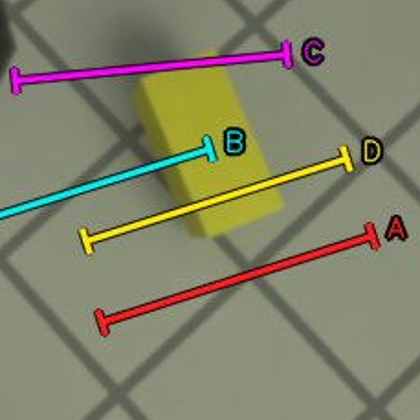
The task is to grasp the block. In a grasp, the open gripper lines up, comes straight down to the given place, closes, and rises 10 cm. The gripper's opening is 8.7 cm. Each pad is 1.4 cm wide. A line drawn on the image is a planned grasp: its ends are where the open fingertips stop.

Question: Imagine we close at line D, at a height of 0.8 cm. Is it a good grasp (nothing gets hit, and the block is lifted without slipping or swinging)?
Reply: Yes.
